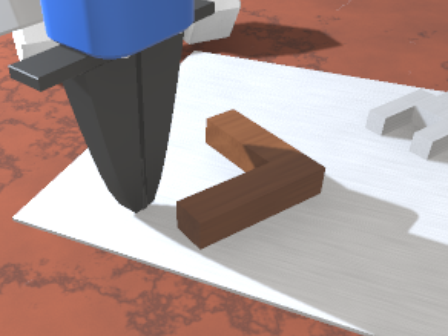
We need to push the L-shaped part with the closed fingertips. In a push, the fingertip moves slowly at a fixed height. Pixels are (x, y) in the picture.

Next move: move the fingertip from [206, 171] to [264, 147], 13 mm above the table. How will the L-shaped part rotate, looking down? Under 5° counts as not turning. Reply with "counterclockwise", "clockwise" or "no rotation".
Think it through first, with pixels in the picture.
In the picture, it goes mostly right.
The center of mass is at [250, 174]. Projected to the push's height, it's at [251, 169].
The push's line passes above the center of mass.
Pushing right, above the center of mass, turns it clockwise.
Answer: clockwise
